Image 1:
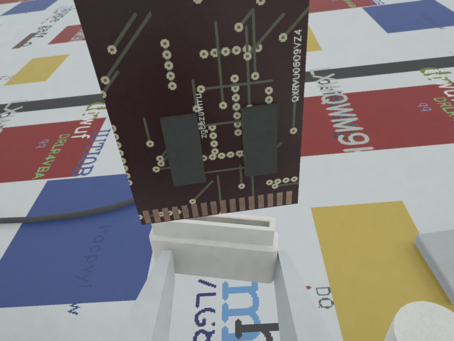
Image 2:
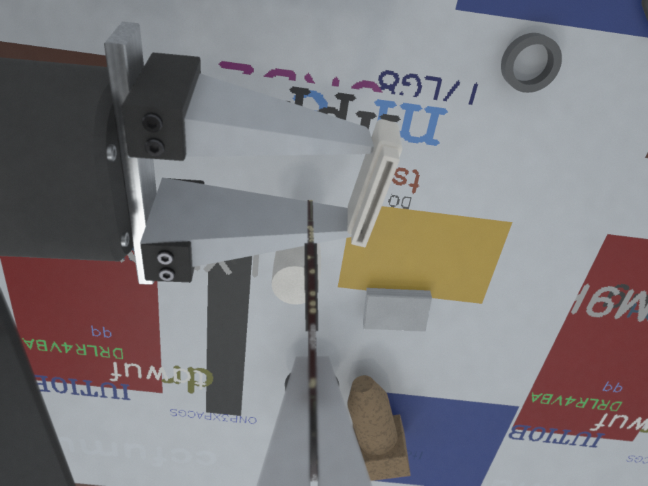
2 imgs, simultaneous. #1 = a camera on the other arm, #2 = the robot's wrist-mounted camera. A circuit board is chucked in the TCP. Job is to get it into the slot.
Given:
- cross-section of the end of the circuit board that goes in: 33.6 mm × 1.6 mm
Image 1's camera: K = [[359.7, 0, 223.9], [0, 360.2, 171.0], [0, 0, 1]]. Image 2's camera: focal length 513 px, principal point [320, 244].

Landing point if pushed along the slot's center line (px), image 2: [315, 204]
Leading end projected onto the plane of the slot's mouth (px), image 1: [222, 276]
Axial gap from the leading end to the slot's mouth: 24.1 mm
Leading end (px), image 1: [220, 212]
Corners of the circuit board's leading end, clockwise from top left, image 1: [142, 220], [295, 199], [297, 204], [141, 225]
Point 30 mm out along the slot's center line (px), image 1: [208, 136]
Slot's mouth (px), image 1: [212, 218]
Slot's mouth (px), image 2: [374, 204]
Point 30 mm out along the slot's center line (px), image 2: [377, 259]
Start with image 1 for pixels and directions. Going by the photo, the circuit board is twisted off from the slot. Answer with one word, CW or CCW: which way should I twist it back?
CW
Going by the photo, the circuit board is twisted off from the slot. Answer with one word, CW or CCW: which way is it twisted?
CCW
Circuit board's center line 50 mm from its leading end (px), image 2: [312, 371]
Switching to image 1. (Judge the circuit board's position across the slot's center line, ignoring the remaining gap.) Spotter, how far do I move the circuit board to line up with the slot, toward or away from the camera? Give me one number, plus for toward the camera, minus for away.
-20.1 mm
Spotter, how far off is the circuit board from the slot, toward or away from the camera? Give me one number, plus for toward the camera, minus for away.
+20.1 mm
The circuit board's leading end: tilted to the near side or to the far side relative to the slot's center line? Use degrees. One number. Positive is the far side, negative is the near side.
-4
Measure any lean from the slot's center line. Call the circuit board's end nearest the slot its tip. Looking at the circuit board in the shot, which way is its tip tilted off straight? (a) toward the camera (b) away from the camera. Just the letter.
a
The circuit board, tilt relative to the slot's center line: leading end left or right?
Right
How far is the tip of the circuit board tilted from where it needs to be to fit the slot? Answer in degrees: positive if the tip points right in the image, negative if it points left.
+3°
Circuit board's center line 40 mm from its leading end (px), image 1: [197, 15]
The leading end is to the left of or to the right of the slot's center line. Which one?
Right
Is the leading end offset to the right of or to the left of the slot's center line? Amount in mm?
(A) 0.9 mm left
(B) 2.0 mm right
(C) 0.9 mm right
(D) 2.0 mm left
B
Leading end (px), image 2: [310, 247]
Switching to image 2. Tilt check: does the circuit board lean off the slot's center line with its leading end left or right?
Left
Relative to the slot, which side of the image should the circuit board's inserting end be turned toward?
Right
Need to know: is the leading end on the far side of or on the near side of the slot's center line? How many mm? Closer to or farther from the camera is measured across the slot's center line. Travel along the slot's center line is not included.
Far side, 0.5 mm
